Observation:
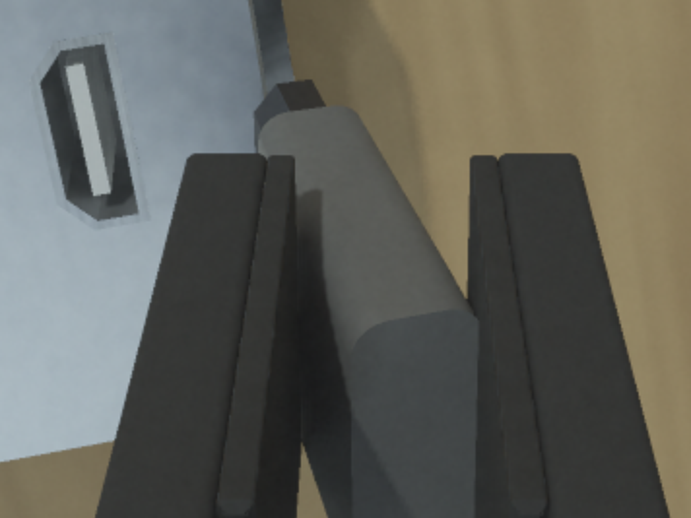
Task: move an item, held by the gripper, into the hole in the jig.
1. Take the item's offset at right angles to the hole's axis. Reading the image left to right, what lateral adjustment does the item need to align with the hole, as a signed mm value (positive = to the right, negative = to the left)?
-14.8 mm
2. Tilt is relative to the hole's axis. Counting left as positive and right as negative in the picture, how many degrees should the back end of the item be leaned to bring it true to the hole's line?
8.9°
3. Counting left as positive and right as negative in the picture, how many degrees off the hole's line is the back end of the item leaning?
-8.9°
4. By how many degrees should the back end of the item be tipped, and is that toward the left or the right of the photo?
8.9°, toward the left.
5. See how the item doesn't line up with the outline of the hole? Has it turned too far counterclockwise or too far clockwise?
clockwise
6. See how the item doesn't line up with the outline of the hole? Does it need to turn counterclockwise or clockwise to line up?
counterclockwise
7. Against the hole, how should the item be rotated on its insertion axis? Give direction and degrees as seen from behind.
Anticlockwise 7.0°
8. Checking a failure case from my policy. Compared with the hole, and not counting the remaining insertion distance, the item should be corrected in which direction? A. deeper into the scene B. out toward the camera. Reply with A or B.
B
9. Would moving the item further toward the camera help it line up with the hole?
Yes
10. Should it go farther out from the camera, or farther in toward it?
Farther in toward the camera, 1.9 mm.
